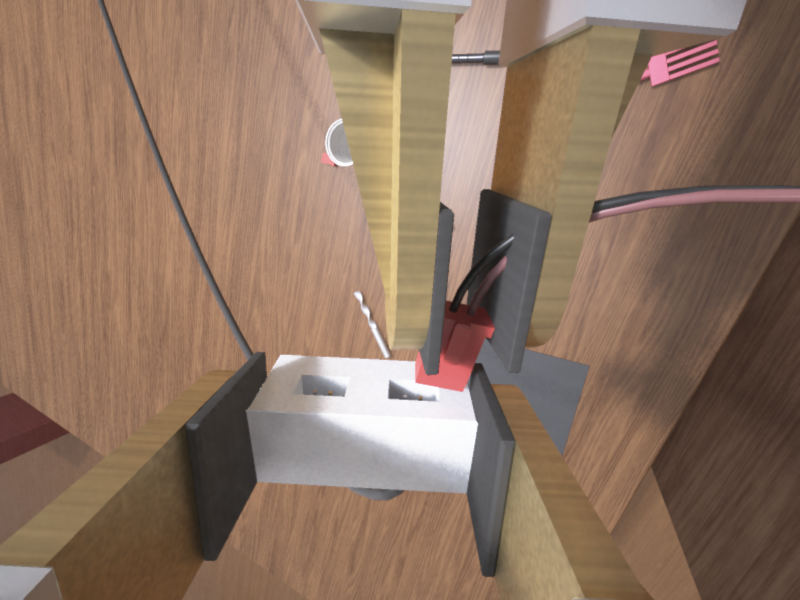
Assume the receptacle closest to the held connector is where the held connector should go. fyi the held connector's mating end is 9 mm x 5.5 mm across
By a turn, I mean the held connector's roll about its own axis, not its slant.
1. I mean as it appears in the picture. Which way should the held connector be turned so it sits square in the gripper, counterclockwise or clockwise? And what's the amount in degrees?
Counterclockwise, 8 degrees
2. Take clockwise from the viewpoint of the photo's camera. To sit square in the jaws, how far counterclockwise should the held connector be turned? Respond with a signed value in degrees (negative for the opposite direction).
8
